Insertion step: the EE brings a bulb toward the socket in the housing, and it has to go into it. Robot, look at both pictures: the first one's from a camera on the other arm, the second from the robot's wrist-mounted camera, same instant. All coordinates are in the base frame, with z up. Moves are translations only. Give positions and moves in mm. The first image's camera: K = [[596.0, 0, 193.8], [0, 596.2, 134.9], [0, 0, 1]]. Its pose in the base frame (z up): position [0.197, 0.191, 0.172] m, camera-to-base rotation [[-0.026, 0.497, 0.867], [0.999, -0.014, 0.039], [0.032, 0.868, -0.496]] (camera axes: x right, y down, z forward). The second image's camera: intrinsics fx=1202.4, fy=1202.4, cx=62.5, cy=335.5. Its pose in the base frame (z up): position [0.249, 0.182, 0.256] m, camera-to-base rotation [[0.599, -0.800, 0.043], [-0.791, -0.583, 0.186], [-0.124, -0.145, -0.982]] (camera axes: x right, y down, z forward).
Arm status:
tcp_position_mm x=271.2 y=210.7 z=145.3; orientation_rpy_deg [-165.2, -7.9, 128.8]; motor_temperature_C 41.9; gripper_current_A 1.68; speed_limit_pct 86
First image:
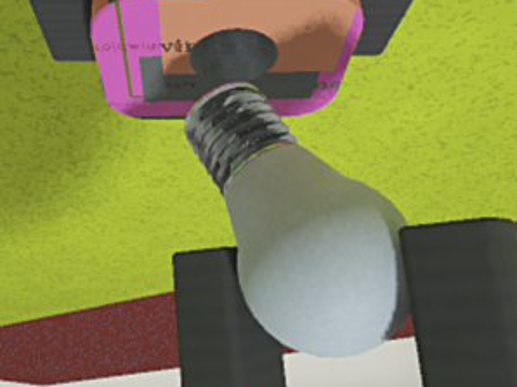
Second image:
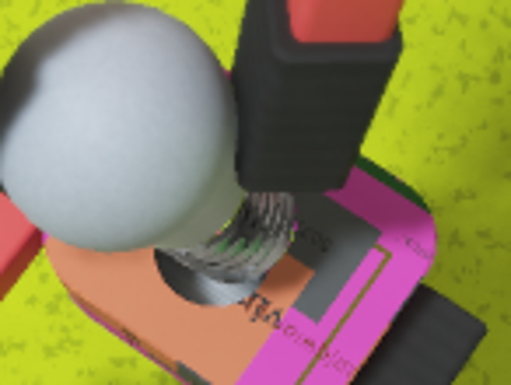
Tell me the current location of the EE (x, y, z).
x=271.2 y=210.7 z=145.3
